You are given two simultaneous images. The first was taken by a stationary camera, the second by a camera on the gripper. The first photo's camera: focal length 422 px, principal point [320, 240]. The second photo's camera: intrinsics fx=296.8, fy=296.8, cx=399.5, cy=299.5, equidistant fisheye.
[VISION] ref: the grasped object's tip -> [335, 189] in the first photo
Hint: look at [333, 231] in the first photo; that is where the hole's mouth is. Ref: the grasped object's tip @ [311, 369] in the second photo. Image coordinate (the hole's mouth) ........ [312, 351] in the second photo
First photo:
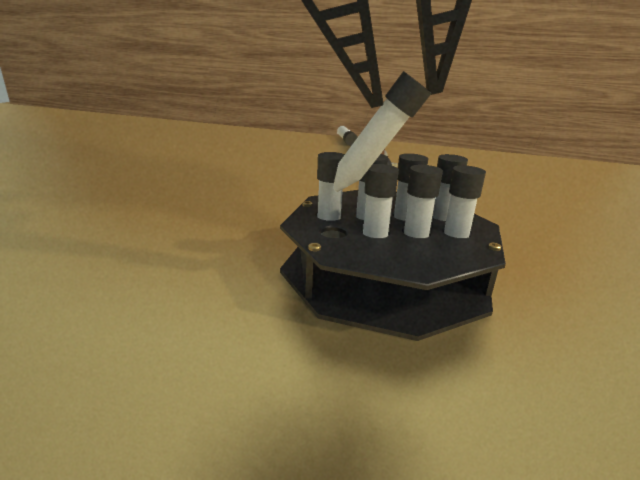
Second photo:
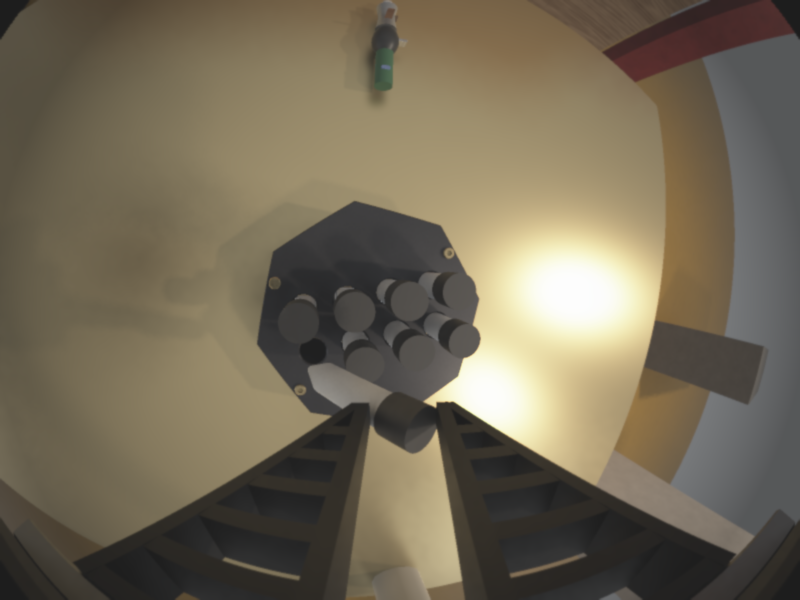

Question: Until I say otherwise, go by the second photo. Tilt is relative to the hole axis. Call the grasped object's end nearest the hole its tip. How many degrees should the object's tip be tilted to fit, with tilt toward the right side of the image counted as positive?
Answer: 32°
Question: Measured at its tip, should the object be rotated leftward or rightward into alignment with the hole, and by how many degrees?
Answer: Rightward, 32°
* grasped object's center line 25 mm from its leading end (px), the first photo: [369, 145]
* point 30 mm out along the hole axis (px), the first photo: [337, 170]
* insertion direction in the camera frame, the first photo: [-0.04, 0.90, 0.44]
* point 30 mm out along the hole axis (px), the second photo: [311, 375]
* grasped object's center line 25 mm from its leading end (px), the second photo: [349, 392]
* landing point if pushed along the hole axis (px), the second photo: [312, 353]
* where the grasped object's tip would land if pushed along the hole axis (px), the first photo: [332, 232]
